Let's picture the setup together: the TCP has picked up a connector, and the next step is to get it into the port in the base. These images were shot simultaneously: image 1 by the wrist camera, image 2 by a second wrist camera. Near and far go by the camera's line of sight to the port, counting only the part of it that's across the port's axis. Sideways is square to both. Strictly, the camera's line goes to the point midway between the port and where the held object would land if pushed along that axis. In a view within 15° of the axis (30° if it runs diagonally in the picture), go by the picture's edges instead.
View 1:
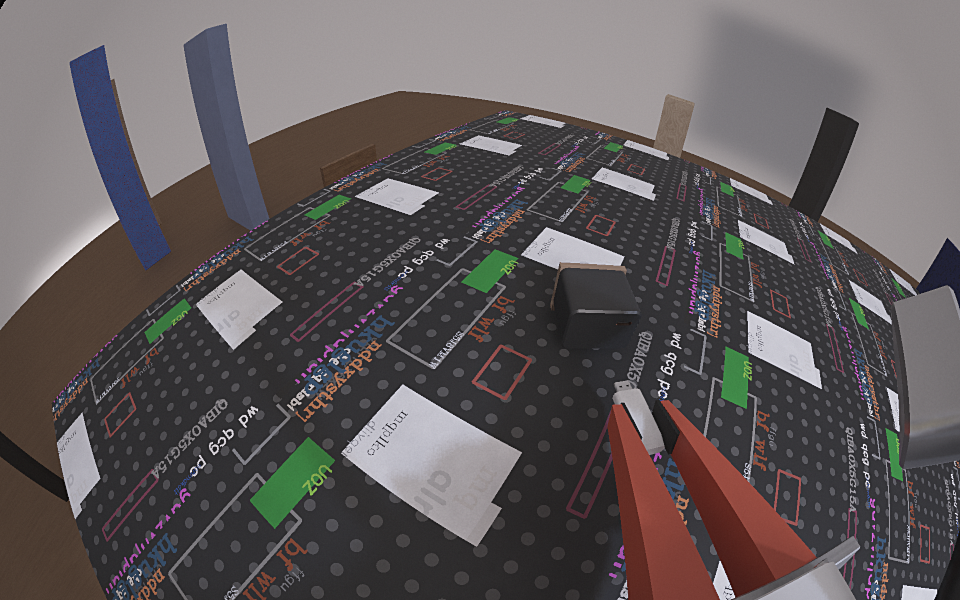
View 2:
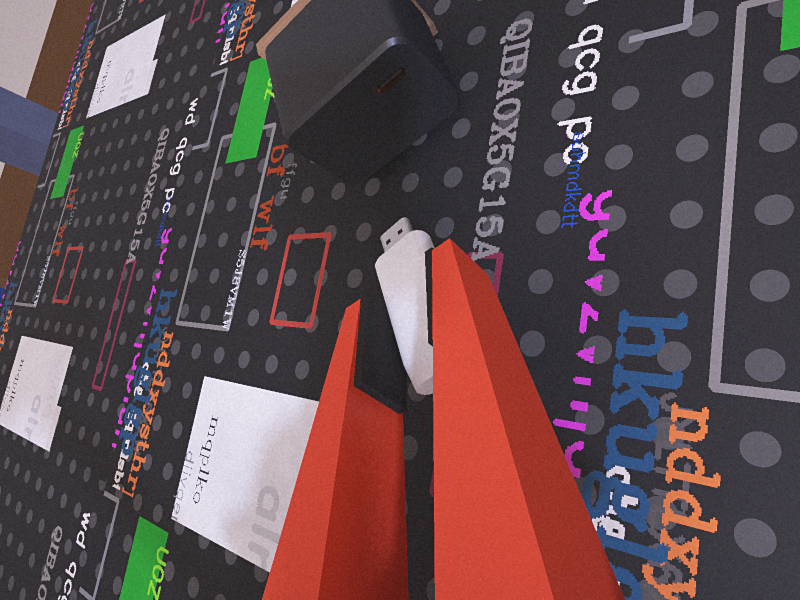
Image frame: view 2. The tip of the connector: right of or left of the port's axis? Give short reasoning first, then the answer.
Leading end at [394, 228], port at [391, 80]
Gap along the axis ≈ 38.9 mm
Pushed straight in, it lands at [356, 110]
Its miss has a component of 43.0 px left
Scale that way ≈ 3.93 px/mm
Offset = 43.0 / 3.93 = 10.9 mm
So: Left

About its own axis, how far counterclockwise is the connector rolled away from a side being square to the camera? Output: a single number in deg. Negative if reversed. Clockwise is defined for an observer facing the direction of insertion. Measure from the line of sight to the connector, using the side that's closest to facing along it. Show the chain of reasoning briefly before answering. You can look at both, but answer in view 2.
Across its leading end, its midline runs from [381, 239] to [407, 217]
Square to the camera, that would run from [377, 234] to [411, 222]
So it's rolled about 30° counterclockwise
So: 30

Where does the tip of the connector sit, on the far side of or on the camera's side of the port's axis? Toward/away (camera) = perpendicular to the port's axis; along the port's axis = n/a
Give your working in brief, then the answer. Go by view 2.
View 2: leading end at [394, 228], port at [391, 80]
View 1: leading end at [621, 382], port at [624, 323]
Let g be the gap along the axis, d the offset away from view 2's camera, and s the offset to the right in view 2
s ≈ -10.9 mm
In view 2 it looks 28.8 mm out along the axis: 0.66 g + 0.75 d + 0.04 s = 28.8
In view 1 it looks -10.2 mm across the axis (right is positive): -0.83 d + 0.56 s = -10.2
Solving: g = 38.7 mm, d = 4.9 mm
So: Far side

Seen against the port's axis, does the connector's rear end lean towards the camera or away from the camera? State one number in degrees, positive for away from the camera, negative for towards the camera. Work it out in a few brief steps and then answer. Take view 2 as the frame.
Leading end at [394, 228]
20 mm back along its center line: [417, 295]
If it were straight, that would be at [418, 304]
The difference has a component of 7.3 px towards the camera
At about 2.16 px/mm, that's 7.3 / 2.16 = 3.4 mm
Its rear end leans asin(3.4 / 20) = 10° that way, so its leading end points away from the camera
So: -10
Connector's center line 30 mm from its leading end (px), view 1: [643, 433]
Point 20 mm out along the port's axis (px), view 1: [633, 351]
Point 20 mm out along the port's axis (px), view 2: [413, 137]
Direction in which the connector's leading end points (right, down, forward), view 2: [-0.25, -0.76, 0.60]
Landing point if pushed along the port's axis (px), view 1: [604, 323]
